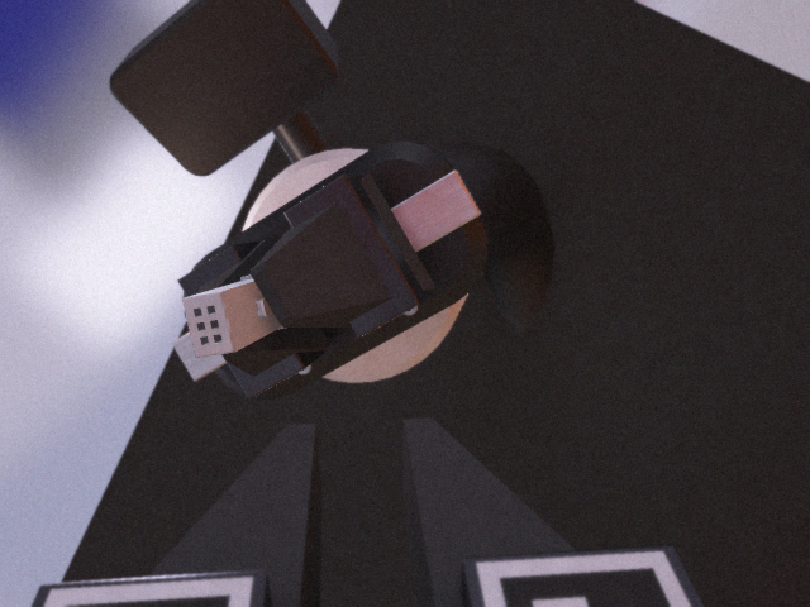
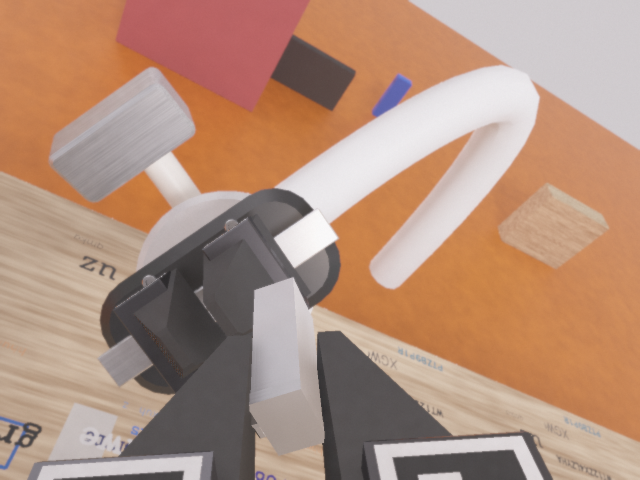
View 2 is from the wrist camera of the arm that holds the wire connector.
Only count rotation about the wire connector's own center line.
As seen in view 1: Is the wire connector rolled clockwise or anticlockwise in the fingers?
clockwise
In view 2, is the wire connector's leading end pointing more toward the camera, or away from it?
away
